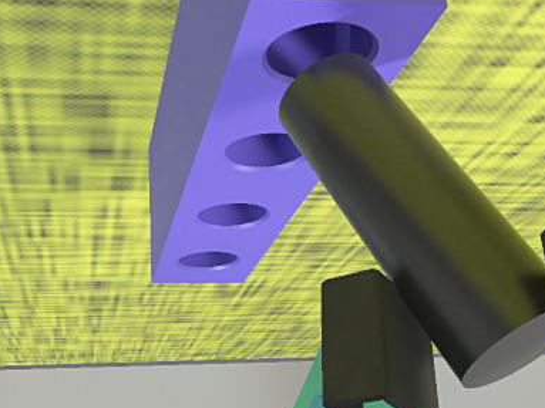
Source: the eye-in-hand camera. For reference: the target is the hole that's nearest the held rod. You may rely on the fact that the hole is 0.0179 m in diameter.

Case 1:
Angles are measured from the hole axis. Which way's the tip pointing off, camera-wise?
Away from the camera.

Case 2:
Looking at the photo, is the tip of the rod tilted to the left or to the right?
To the left.
